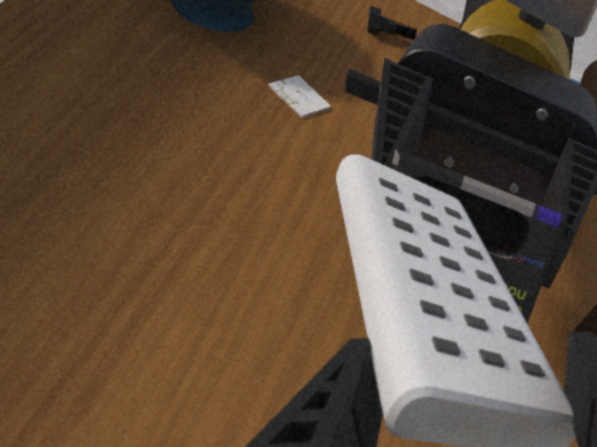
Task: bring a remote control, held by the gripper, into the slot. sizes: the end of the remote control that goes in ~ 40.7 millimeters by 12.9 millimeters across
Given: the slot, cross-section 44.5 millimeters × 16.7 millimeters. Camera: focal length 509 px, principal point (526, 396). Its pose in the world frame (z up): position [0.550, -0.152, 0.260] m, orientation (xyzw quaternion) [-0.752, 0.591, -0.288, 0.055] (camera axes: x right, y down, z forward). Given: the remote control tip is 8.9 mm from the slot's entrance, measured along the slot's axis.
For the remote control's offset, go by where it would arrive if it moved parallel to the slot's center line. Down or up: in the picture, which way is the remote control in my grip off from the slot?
up
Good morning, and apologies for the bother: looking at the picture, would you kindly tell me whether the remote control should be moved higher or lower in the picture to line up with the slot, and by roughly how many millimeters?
Lower, by 7.7 mm
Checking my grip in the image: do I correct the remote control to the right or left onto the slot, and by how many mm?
Right, 19.9 mm
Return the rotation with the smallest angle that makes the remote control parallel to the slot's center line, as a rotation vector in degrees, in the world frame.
[-13, 16, -17]
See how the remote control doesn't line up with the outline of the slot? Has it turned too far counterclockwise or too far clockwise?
clockwise
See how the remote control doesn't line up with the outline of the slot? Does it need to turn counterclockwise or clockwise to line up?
counterclockwise
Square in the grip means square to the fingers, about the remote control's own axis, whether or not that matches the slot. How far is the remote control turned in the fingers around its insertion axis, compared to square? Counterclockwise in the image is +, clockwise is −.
-30.3°
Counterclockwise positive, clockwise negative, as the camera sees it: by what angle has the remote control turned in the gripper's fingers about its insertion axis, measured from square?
-30.3°
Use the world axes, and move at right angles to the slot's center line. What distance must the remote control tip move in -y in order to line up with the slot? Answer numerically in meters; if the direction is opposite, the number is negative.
0.0214
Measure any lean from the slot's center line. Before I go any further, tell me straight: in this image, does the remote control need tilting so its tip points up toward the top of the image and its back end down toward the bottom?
No
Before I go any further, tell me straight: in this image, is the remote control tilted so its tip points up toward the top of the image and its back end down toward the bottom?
Yes
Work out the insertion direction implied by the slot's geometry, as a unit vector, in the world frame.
[0.77, -0.02, -0.64]
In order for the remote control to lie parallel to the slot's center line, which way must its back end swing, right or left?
Left
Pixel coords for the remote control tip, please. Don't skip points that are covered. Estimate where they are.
(402, 195)
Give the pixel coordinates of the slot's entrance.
(467, 218)
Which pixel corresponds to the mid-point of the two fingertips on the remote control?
(474, 367)
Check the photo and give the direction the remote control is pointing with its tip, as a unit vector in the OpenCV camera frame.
[-0.33, -0.69, 0.65]
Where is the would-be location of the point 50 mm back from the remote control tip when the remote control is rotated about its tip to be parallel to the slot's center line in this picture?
(377, 198)
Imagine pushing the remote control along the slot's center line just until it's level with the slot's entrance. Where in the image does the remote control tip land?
(405, 194)
